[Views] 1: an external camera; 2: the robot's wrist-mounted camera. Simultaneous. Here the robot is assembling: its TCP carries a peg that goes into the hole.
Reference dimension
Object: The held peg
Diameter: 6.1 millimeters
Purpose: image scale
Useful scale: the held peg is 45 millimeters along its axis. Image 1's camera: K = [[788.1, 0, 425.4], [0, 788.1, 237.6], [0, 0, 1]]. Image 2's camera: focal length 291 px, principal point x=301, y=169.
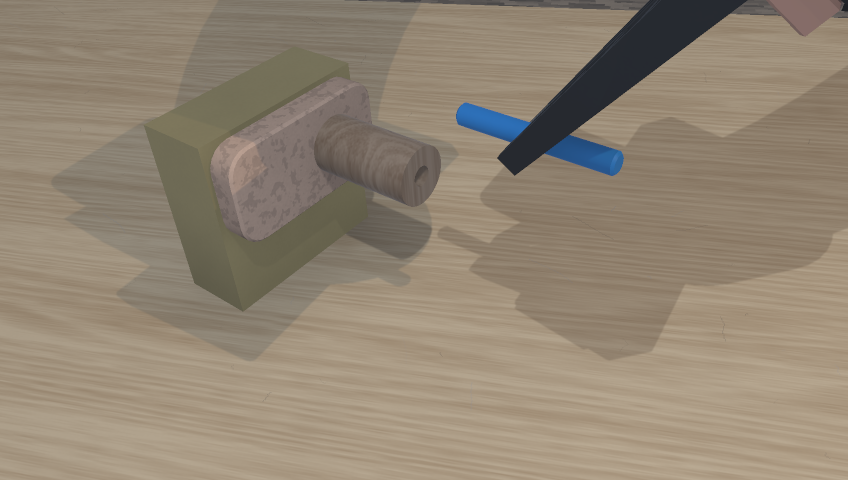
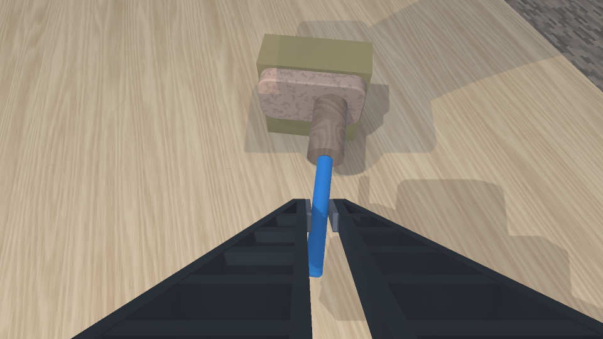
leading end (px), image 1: x=461, y=113
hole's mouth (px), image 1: x=421, y=176
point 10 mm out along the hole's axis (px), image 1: x=449, y=187
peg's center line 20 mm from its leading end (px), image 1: x=526, y=134
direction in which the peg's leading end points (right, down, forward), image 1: [-0.79, -0.34, 0.51]
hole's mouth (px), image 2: x=325, y=158
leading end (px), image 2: x=325, y=158
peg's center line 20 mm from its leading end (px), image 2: x=320, y=204
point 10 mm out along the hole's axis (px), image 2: x=323, y=175
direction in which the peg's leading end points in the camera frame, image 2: [0.13, -0.87, 0.48]
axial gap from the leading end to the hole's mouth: 15.5 mm
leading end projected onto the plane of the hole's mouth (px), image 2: x=328, y=127
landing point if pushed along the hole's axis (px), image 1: x=414, y=98

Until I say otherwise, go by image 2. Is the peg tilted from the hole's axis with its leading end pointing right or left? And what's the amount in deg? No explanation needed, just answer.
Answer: 0.2° right

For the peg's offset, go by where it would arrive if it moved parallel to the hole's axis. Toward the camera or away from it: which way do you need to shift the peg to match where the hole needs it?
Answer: Away

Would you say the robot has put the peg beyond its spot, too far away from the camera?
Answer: No
